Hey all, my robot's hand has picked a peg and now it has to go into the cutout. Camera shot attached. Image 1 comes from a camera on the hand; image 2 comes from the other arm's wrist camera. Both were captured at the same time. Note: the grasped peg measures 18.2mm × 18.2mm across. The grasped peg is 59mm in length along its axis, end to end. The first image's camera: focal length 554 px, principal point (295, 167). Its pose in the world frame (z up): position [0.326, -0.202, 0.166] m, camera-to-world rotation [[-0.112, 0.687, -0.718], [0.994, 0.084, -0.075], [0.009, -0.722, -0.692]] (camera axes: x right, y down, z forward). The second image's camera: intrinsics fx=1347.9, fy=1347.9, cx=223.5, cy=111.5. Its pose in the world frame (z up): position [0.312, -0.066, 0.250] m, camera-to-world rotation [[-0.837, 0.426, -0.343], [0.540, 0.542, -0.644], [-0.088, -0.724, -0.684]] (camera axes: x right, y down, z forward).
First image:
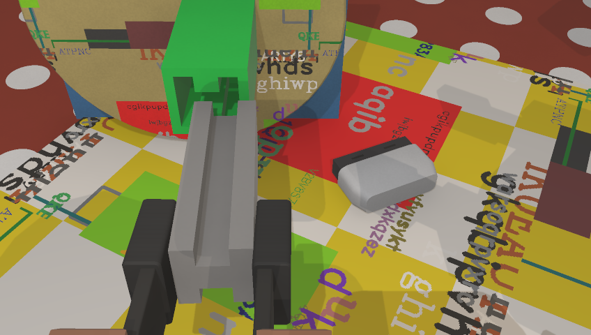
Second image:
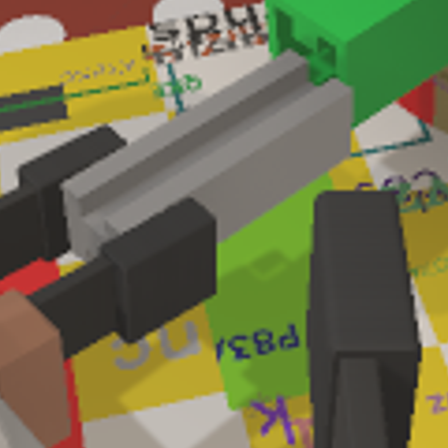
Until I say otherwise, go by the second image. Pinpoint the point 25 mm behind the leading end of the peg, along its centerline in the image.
(231, 158)
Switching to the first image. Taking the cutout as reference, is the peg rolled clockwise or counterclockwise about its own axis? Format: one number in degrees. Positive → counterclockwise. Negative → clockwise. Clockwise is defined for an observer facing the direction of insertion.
0
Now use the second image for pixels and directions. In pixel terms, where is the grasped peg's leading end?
(320, 103)
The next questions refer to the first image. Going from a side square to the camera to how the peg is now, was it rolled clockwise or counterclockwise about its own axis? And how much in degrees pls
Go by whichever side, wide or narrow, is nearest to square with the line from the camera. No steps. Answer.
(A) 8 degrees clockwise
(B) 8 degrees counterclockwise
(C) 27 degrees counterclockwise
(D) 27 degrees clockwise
B
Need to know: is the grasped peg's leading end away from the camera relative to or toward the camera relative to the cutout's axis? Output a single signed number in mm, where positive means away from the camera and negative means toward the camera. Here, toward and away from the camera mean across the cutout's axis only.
7
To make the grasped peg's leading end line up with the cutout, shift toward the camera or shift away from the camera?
toward
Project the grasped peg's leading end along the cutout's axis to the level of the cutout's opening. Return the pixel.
(227, 123)
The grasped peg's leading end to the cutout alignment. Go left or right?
left
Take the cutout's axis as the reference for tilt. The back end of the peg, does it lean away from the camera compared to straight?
No
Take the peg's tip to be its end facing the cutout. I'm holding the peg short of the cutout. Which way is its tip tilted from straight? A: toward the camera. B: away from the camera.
B
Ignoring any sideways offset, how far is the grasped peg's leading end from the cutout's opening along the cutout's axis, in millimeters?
1 mm
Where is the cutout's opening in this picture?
(208, 102)
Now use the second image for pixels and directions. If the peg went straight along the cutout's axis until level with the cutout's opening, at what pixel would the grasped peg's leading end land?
(324, 100)
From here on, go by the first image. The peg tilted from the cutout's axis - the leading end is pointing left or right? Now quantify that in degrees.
1 degree left
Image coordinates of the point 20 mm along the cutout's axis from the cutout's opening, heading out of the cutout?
(200, 147)
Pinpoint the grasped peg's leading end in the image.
(227, 126)
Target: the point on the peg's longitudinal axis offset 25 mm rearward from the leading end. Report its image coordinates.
(222, 179)
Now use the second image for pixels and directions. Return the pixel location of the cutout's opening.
(306, 60)
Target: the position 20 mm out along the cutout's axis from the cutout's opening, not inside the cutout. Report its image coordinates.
(232, 107)
